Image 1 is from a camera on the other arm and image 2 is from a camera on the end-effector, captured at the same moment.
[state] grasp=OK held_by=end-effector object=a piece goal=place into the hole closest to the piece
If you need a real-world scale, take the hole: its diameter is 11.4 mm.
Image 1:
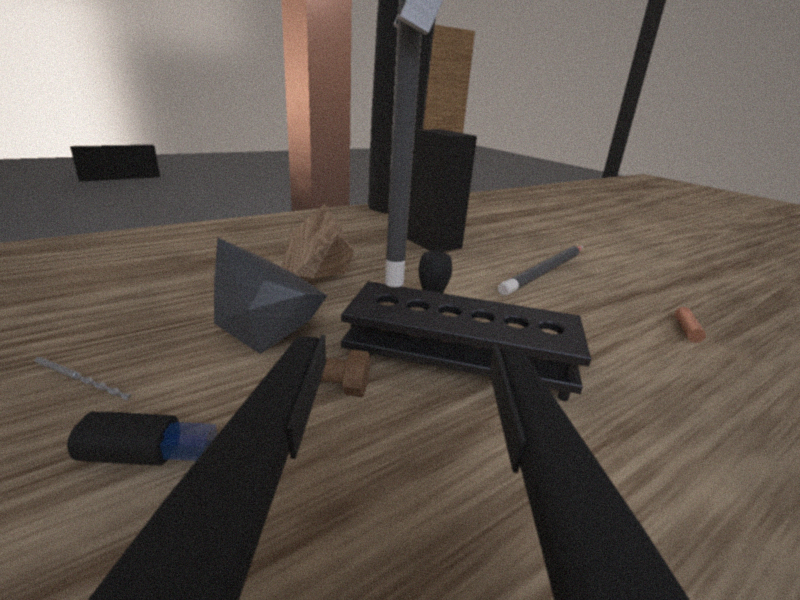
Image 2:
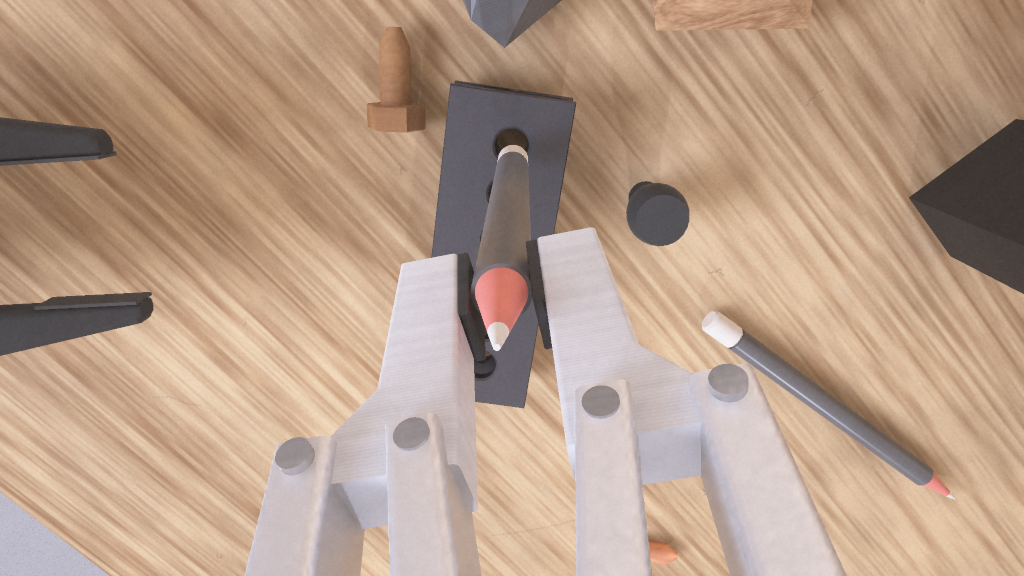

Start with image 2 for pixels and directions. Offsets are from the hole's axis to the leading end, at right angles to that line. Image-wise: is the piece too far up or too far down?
Too far down
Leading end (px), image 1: [394, 284]
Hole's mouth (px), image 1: [387, 299]
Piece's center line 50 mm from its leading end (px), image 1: [400, 184]
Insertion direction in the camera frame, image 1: [-0.06, 0.89, 0.44]
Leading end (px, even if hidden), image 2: [513, 159]
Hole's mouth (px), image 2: [511, 146]
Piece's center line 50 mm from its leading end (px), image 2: [510, 193]
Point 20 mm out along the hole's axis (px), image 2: [510, 156]
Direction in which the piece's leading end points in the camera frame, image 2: [0.02, -0.34, 0.94]
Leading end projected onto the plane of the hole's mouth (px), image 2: [513, 155]
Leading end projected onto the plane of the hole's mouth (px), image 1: [393, 299]
